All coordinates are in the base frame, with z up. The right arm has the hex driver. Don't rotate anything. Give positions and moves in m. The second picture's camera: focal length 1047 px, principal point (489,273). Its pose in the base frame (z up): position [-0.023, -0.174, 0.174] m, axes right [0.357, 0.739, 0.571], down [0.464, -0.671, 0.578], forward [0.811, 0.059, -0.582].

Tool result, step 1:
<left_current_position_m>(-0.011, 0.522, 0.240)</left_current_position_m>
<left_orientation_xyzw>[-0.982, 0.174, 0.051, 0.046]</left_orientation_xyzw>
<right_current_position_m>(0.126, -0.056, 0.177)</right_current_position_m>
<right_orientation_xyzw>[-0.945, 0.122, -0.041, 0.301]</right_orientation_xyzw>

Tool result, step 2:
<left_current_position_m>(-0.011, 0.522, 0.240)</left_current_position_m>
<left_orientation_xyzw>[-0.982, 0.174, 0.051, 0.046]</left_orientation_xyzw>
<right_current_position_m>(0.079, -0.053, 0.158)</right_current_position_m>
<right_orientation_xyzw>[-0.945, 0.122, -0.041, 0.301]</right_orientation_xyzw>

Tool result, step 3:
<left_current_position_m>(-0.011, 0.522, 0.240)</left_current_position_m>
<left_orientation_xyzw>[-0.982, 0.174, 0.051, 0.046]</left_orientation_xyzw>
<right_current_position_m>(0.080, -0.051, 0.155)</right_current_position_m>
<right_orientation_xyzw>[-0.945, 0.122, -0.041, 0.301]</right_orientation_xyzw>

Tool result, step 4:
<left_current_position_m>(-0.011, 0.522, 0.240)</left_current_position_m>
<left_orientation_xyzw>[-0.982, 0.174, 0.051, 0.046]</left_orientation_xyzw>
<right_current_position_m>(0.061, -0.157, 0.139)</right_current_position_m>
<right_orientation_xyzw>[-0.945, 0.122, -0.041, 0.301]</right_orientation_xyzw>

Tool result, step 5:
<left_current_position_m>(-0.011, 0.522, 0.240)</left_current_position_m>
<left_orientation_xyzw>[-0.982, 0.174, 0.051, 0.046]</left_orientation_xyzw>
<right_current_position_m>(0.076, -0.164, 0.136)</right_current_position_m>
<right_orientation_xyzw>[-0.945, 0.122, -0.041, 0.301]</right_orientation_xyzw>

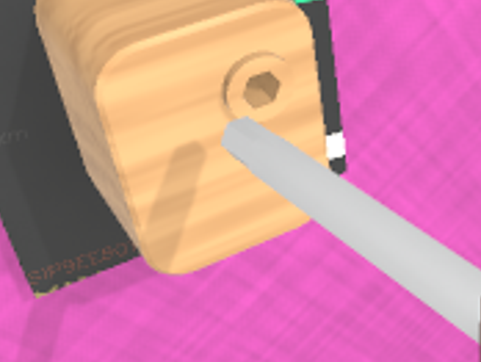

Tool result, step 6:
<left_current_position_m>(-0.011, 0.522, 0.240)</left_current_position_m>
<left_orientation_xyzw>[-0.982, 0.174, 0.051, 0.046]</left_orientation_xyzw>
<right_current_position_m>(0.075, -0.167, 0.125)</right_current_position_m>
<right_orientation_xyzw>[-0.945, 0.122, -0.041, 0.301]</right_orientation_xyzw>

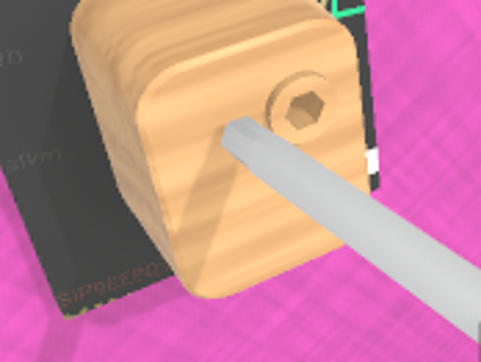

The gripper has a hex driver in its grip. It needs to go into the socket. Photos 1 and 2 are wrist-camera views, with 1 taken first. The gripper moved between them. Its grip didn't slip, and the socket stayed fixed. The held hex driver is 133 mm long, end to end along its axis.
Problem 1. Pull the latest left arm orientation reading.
[-0.982, 0.174, 0.051, 0.046]

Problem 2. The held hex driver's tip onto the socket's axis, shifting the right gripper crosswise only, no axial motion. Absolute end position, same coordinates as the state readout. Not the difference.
(0.081, -0.156, 0.125)

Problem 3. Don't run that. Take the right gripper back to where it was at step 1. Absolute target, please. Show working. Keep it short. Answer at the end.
Now at (0.075, -0.167, 0.125)
Move by (0.051, 0.111, 0.052)
x: 0.075 + 0.051 = 0.126
y: -0.167 + 0.111 = -0.056
z: 0.125 + 0.052 = 0.177
Answer: (0.126, -0.056, 0.177)

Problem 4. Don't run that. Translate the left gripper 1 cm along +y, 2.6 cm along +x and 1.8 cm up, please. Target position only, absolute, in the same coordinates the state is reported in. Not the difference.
(0.015, 0.532, 0.258)
